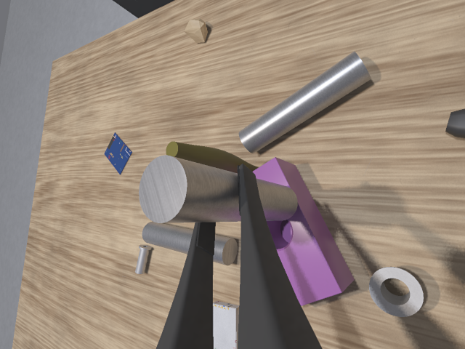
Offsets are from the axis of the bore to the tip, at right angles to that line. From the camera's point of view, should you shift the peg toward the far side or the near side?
The far side

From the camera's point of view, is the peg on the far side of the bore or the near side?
The near side

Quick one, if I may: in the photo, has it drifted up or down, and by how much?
Up, 20.7 mm

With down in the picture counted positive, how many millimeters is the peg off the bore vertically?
-20.7 mm

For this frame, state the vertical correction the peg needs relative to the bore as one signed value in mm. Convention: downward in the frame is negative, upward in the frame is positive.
-20.7 mm
